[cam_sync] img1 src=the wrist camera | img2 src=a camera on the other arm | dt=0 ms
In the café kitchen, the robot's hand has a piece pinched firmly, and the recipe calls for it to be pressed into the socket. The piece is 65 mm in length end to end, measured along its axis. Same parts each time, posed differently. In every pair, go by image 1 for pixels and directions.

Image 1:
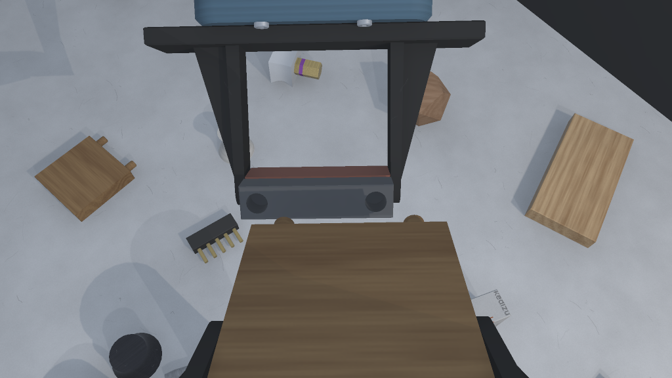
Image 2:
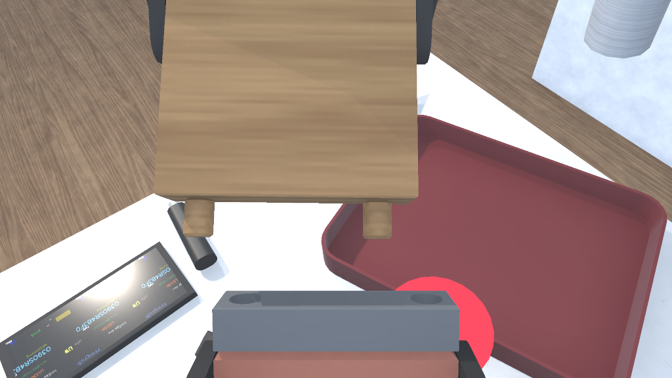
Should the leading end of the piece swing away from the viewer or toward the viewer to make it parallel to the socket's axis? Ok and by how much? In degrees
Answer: away, 14 deg
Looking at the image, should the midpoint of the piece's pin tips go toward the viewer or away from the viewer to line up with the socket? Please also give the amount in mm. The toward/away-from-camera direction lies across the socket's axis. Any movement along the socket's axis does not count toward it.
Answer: toward, 1.5 mm
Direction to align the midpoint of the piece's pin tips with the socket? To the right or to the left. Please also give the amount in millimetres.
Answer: left, 11.0 mm
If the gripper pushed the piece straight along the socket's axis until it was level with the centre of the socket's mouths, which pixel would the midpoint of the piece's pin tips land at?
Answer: [348, 208]
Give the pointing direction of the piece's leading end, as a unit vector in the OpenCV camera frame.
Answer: [0.02, -0.52, 0.85]

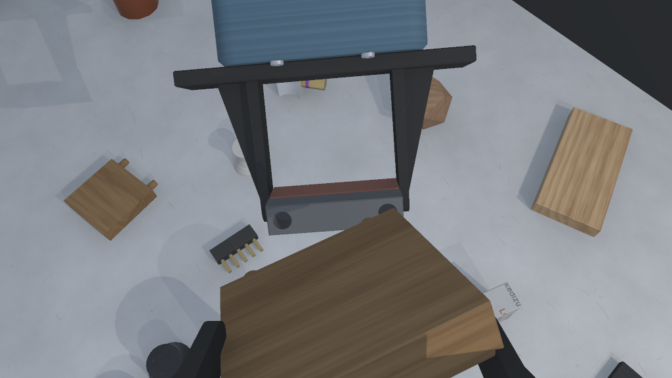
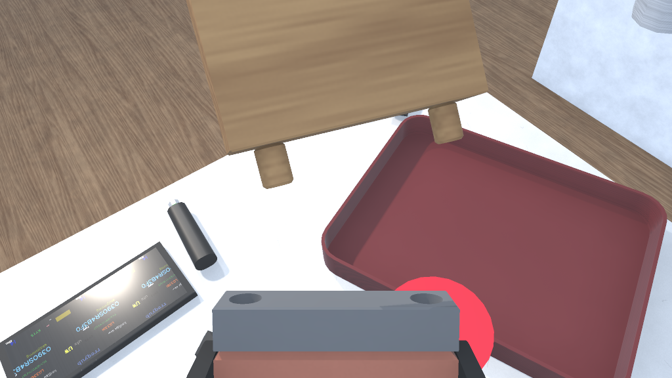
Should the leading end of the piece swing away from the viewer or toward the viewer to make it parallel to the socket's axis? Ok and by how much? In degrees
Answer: toward, 2 deg
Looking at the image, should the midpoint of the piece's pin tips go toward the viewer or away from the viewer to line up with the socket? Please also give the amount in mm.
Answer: toward, 1.2 mm
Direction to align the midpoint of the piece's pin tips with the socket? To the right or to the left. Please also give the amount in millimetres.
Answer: right, 7.0 mm
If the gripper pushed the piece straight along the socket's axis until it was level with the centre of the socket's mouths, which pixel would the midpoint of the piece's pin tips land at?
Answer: [316, 217]
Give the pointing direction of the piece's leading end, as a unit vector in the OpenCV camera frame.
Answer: [-0.23, -0.29, 0.93]

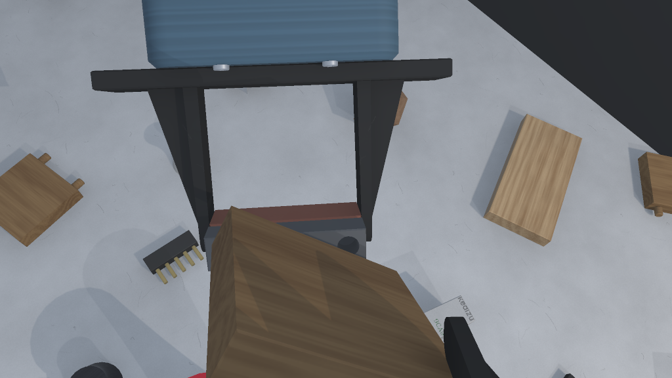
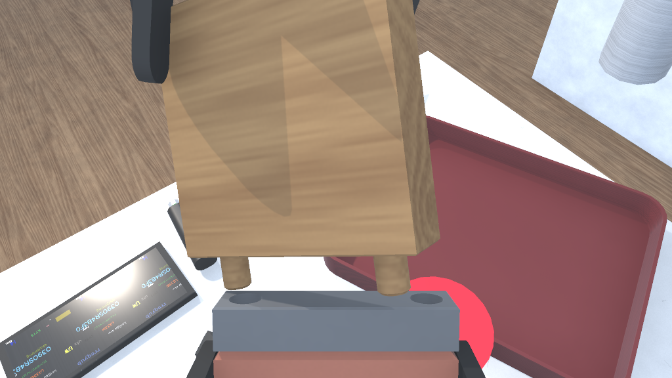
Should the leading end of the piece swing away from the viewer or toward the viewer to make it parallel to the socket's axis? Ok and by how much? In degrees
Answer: away, 2 deg
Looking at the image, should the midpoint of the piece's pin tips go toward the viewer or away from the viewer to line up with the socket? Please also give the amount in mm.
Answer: away, 3.3 mm
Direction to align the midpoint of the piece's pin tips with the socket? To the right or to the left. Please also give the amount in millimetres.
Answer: left, 5.8 mm
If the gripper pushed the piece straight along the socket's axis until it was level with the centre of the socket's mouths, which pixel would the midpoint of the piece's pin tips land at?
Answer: [304, 240]
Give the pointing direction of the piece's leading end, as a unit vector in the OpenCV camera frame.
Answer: [-0.22, -0.35, 0.91]

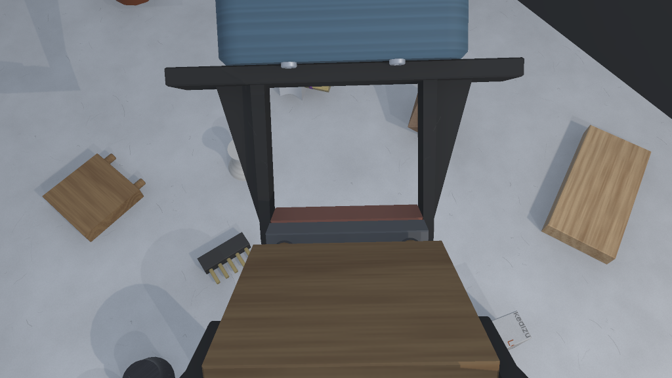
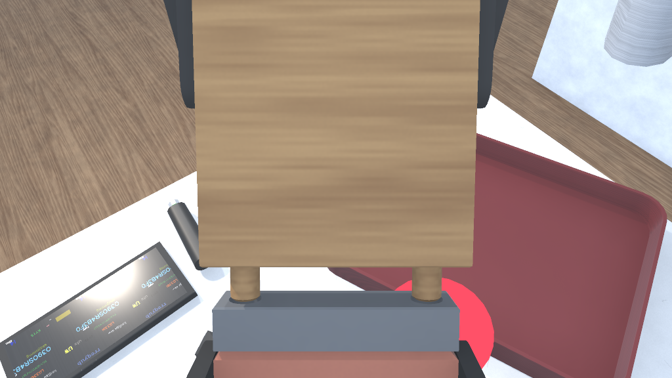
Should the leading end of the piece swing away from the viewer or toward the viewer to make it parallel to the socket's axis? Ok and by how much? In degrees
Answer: 0 deg
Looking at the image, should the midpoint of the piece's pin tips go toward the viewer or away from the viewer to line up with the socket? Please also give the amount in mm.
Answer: 0.0 mm
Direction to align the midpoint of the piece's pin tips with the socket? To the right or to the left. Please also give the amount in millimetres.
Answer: 0.0 mm
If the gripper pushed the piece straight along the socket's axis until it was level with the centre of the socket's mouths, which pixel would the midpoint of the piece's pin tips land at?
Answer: [347, 249]
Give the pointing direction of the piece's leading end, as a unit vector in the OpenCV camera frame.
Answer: [0.01, -0.31, 0.95]
